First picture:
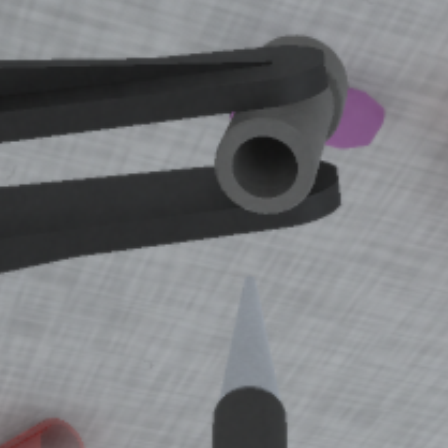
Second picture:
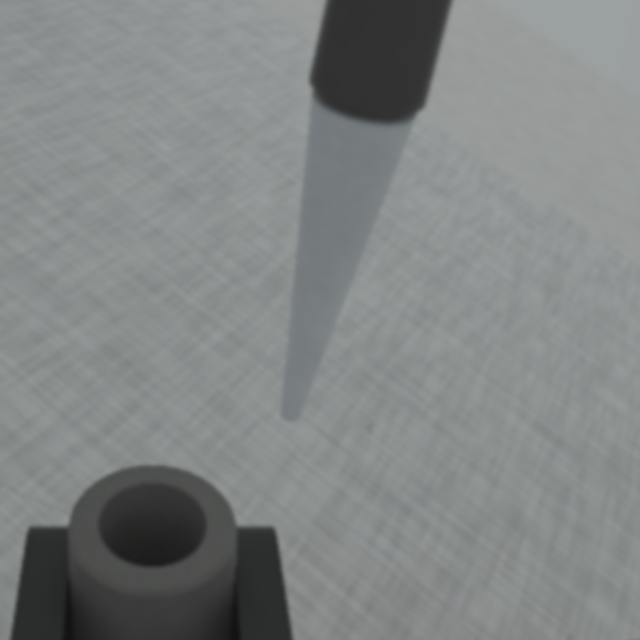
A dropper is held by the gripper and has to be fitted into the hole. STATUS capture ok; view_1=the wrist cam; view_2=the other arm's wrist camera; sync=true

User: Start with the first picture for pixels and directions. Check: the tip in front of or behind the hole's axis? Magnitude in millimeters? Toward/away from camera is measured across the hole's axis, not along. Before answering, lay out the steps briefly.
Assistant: The first picture: tip at (249, 280), hole at (264, 167)
The second picture: tip at (289, 416), hole at (152, 523)
Let g be the gap along the axis, d the offset away from the first picture's camera, and s the offset to the right in the first picture
s ≈ 3.4 mm
In the first picture it looks 15.4 mm out along the axis: 0.38 g + 0.92 d - 0.02 s = 15.4
In the second picture it looks 8.5 mm out along the axis: 0.67 g - 0.32 d + 0.67 s = 8.5
Solving: g = 14.5 mm, d = 10.8 mm
=> Behind, 10.8 mm
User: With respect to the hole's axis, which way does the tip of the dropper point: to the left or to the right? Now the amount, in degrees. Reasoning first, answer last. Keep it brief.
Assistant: Tip at (249, 280)
30 mm back along its center line: (249, 421)
If it were straight, that would be at (212, 392)
The difference has a component of 45.4 px to the right
At about 8.48 px/mm, that's 45.4 / 8.48 = 5.4 mm
Its back end leans asin(5.4 / 30) = 10° that way, so its tip points to the left
=> Left, 10°
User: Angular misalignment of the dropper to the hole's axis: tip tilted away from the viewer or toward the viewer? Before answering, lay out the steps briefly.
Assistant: Tip at (249, 280)
30 mm back along its center line: (249, 421)
If it were straight, that would be at (212, 392)
The difference has a component of 17.2 px away from the viewer
At about 7.26 px/mm, that's 17.2 / 7.26 = 2.4 mm
Its back end leans asin(2.4 / 30) = 5° that way, so its tip points toward the viewer
=> Toward
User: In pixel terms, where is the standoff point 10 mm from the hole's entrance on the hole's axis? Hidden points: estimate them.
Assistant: (255, 193)
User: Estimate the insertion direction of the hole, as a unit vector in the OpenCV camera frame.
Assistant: [0.13, -0.35, 0.93]
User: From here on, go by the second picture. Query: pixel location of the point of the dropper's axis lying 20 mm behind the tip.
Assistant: (340, 202)
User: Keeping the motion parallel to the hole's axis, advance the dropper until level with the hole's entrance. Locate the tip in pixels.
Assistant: (280, 538)
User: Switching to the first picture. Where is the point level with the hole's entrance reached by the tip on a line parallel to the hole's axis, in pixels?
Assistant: (264, 238)
